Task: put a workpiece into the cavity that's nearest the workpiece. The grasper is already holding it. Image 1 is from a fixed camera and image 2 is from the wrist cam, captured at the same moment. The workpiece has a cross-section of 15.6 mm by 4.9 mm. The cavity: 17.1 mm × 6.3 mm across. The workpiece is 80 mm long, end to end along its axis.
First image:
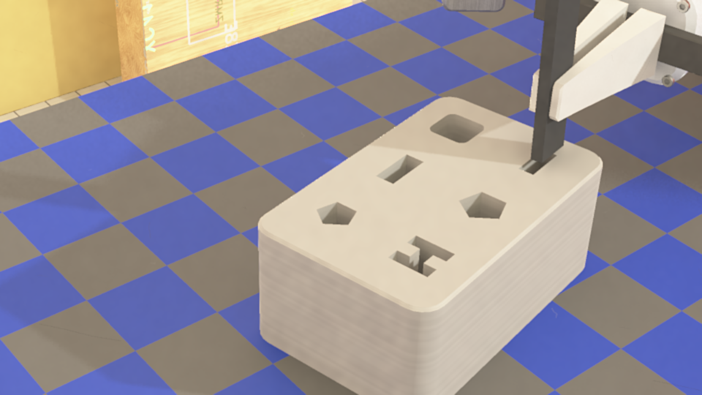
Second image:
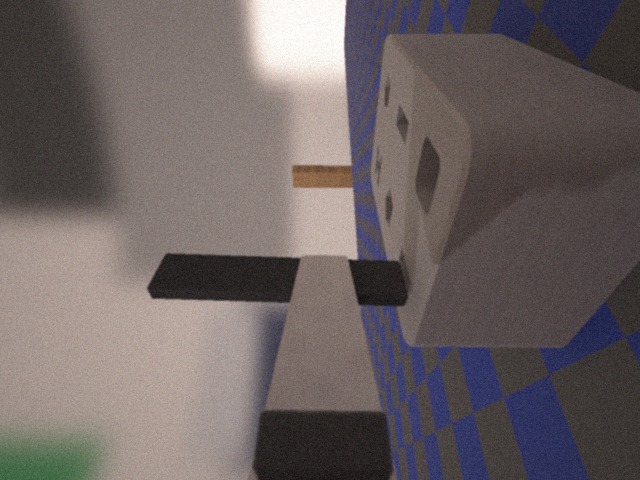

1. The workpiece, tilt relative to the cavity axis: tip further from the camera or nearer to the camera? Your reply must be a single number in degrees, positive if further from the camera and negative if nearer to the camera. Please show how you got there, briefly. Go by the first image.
Tip at [547, 153]
50 mm back along its center line: [560, 30]
If it were straight, that would be at [564, 32]
The difference has a component of 1.3 px further from the camera
At about 1.3 px/mm, that's 1.3 / 1.3 = 1.0 mm
Its tail end leans asin(1.0 / 50) = 1° that way, so its tip points nearer to the camera
Answer: -1

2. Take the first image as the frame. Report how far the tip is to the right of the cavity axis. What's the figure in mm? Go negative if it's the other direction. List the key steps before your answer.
Tip at [547, 153], cavity at [537, 161]
Gap along the axis ≈ 1.3 mm
Pushed straight in, it lands at [546, 156]
Its miss has a component of 7.8 px to the right
Scale that way ≈ 2.74 px/mm
Offset = 7.8 / 2.74 = 2.8 mm
Answer: 2.8

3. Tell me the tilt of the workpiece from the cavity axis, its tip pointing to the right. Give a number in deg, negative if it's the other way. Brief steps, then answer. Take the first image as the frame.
Tip at [547, 153]
50 mm back along its center line: [560, 30]
If it were straight, that would be at [564, 32]
The difference has a component of 4.9 px to the left
At about 2.92 px/mm, that's 4.9 / 2.92 = 1.7 mm
Its tail end leans asin(1.7 / 50) = 2° that way, so its tip points to the right
Answer: 2

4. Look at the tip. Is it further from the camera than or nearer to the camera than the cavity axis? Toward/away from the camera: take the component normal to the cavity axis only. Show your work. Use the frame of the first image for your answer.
The first image: tip at [547, 153], cavity at [537, 161]
The second image: tip at [402, 282], cavity at [404, 270]
Let g be the gap along the axis, d the offset away from the first image's camera, and s the offset to the right in the first image
s ≈ 2.9 mm
In the first image it looks 3.4 mm out along the axis: 0.84 g + 0.54 d = 3.4
In the second image it looks 0.5 mm out along the axis: 0.97 g - 0.22 d + 0.08 s = 0.5
Solving: g = 1.3 mm, d = 4.3 mm
Answer: Further

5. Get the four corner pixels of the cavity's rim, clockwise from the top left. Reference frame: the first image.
[518, 168], [542, 149], [557, 155], [533, 174]

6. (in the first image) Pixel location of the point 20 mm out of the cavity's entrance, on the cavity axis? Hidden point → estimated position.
[544, 115]

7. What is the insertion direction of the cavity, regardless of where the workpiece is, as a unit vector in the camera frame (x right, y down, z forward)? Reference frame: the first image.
[-0.03, 0.82, 0.57]

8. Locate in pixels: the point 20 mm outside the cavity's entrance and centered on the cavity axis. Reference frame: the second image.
[345, 269]

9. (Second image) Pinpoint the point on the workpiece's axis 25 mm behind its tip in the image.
[326, 280]

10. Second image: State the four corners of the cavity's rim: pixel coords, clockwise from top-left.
[401, 246], [411, 282], [407, 295], [398, 259]

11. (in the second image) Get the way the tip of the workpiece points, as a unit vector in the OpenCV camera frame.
[1.00, 0.03, 0.01]

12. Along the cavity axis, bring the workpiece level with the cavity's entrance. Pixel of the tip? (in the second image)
[407, 282]
